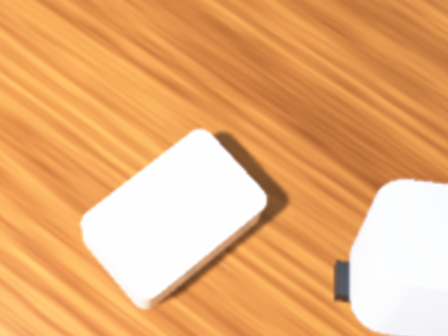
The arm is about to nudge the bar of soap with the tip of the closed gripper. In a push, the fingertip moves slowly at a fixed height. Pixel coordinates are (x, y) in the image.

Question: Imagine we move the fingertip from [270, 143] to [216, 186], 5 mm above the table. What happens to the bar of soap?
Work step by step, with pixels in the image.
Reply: In the image, it goes mostly left.
The center of mass is at [173, 218]. Projected to the push's height, it's at [172, 222].
The push's line passes through the center of mass.
Pushing left, through the center of mass, slides it with almost no turn.
Answer: It slides along with almost no turn.
